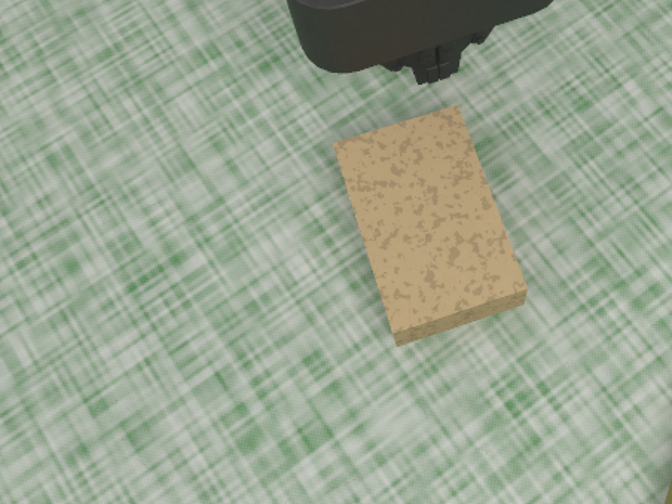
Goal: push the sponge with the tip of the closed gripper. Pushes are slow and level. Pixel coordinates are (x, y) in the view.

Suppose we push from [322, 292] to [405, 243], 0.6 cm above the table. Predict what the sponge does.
It slides along with almost no turn.
